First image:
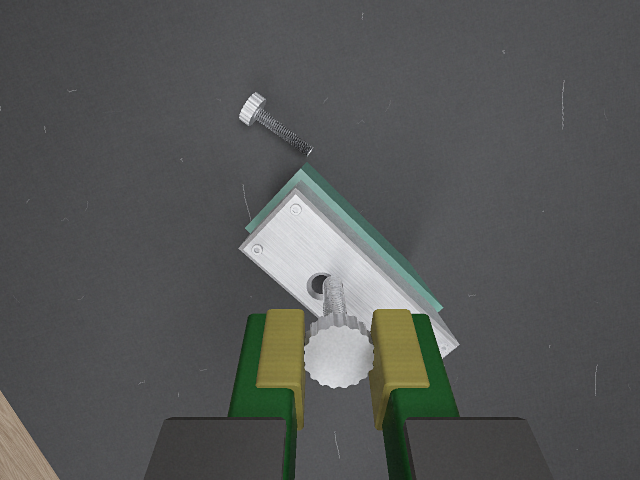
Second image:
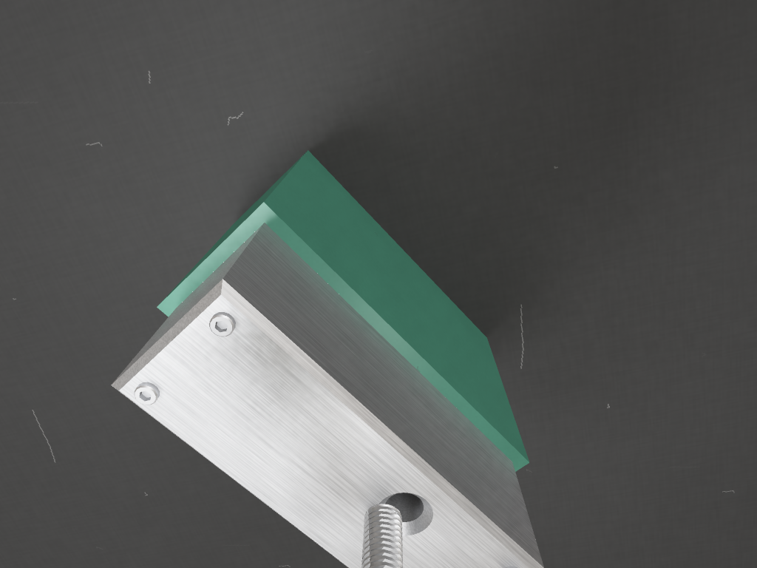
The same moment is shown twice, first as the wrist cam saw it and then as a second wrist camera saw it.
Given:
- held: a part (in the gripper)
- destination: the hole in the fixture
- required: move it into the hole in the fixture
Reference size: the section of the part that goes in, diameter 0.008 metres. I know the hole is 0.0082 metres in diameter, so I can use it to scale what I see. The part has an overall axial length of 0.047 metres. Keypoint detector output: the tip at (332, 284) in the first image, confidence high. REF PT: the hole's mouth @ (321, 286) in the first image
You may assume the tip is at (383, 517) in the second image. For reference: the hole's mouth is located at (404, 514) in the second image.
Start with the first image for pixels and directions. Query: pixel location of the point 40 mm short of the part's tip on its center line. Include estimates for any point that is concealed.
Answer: (337, 343)

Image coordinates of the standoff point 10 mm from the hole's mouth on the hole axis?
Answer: (321, 297)

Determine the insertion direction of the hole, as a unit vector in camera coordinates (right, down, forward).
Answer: [0.00, -0.27, 0.96]

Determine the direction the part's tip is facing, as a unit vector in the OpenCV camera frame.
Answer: [0.00, -0.28, 0.96]

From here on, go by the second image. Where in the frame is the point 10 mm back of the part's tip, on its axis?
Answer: (382, 557)

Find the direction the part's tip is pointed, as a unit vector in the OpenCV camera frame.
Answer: [0.02, -0.38, 0.93]

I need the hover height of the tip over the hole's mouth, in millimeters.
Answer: 0 mm

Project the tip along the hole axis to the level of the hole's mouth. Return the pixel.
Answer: (383, 516)

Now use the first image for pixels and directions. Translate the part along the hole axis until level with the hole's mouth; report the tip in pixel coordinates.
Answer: (332, 284)

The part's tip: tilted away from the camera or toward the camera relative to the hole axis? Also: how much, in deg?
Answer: Toward, 1.0 deg

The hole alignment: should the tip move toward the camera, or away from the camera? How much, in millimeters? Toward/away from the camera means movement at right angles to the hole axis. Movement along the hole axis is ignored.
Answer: Away, 1 mm

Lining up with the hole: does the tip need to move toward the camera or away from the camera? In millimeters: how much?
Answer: Away, 1 mm

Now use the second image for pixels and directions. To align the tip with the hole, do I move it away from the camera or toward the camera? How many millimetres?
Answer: 0 mm
